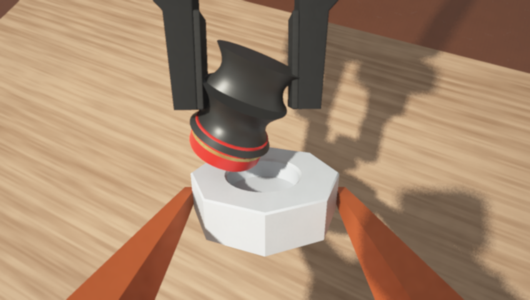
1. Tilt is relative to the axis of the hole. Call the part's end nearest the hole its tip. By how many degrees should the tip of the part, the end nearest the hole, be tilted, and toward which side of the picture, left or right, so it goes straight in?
22° to the right

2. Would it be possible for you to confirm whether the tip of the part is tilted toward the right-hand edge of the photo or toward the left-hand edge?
It is tilted toward the left-hand edge.

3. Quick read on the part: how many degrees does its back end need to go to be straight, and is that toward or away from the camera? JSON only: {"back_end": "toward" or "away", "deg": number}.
{"back_end": "away", "deg": 12}

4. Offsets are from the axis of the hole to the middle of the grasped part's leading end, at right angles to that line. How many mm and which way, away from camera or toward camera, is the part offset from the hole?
2.3 mm away from the camera.

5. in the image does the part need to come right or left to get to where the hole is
right

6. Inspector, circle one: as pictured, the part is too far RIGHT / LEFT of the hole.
Left

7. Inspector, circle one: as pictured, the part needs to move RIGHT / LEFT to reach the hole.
Right
